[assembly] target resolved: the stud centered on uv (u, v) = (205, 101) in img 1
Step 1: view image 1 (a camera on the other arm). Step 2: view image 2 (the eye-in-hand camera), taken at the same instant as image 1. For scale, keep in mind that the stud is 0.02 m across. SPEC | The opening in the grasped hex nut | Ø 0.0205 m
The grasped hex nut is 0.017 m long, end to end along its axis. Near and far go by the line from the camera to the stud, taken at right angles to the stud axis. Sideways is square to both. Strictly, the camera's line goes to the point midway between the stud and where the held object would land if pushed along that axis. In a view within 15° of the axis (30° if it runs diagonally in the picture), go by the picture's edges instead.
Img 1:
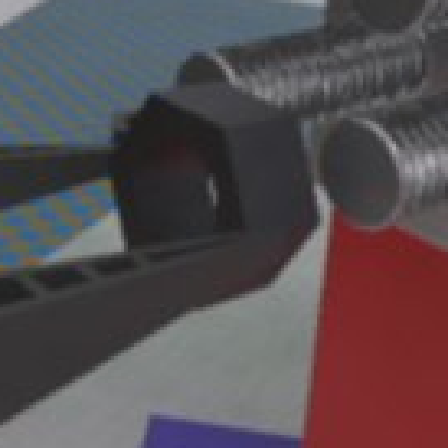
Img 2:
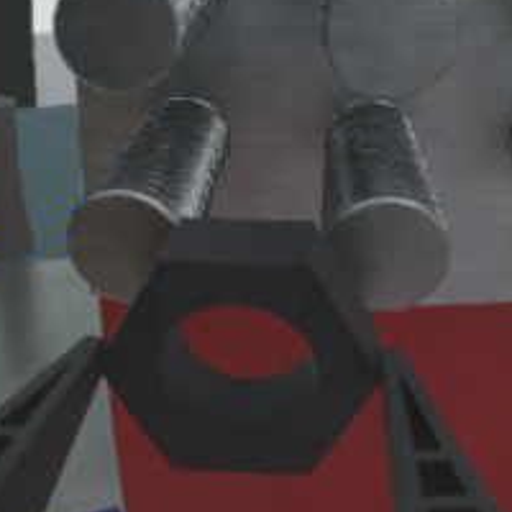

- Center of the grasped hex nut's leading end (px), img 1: (248, 182)
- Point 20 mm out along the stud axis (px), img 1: (118, 121)
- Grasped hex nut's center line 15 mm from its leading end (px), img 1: (183, 198)
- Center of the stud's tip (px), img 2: (125, 250)
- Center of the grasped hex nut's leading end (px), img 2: (248, 319)
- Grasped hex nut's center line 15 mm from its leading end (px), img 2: (238, 368)
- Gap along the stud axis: 5.5 mm
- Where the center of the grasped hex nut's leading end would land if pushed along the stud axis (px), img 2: (252, 302)
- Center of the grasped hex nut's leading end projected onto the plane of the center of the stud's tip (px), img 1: (270, 175)

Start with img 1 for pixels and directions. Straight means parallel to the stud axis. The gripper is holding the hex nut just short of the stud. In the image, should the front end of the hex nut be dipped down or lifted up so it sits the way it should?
up

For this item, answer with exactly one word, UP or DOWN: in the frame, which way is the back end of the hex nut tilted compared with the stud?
UP

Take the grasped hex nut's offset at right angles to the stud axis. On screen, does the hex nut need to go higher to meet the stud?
Yes

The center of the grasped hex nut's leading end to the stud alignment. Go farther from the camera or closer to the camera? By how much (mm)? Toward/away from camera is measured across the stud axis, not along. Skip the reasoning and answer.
Farther, 12.6 mm

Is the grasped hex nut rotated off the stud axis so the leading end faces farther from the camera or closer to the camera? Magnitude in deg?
Farther, 2°

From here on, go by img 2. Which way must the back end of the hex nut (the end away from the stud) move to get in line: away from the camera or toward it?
Away from the camera

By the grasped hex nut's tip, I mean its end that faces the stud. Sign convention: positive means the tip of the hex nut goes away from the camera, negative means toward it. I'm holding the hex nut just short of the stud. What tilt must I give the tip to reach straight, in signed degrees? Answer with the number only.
-3
